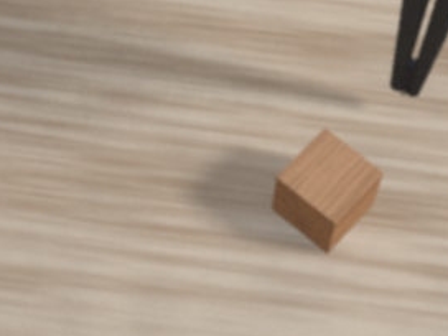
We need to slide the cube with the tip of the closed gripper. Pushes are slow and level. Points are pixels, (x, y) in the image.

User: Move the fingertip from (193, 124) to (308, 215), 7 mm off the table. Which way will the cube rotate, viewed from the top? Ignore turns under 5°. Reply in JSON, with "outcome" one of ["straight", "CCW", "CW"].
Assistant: {"outcome": "CCW"}

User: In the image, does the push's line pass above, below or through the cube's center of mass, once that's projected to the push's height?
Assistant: Below it

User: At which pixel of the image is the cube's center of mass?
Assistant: (326, 191)

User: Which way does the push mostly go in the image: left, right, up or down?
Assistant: right
